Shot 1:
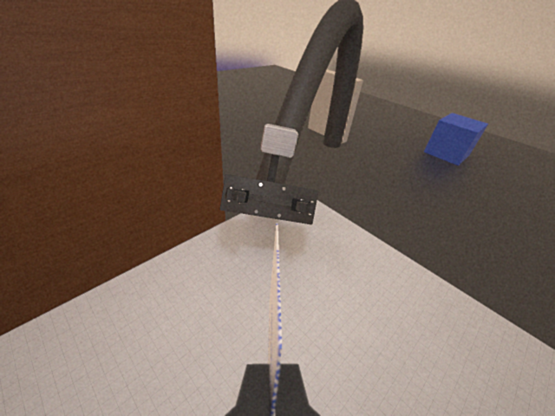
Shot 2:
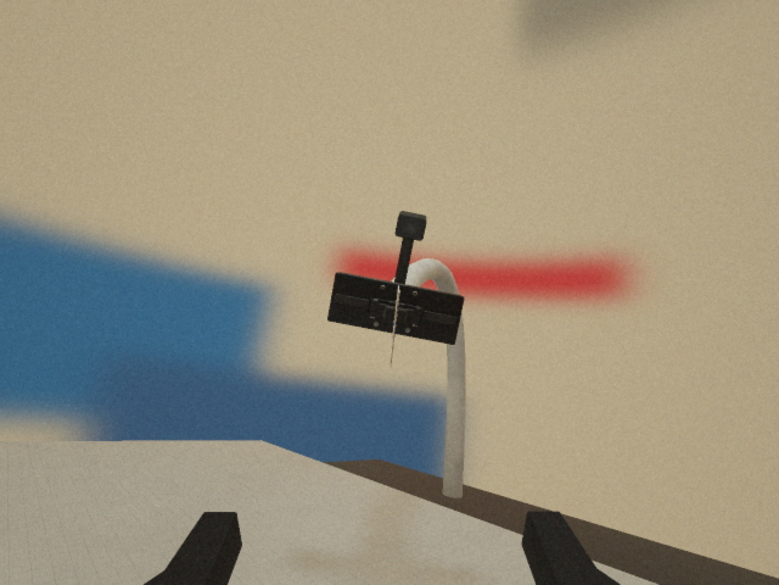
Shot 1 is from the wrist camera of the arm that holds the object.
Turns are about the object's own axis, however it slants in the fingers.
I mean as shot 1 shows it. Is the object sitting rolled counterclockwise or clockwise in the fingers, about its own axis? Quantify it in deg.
Clockwise, 4 deg
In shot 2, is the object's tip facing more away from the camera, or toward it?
Toward
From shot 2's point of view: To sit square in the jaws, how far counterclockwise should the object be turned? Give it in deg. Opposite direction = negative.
-4
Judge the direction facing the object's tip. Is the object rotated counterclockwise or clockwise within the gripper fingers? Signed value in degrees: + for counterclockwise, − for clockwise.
4
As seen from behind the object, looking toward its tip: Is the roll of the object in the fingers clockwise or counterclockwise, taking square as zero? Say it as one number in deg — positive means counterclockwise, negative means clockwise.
-4
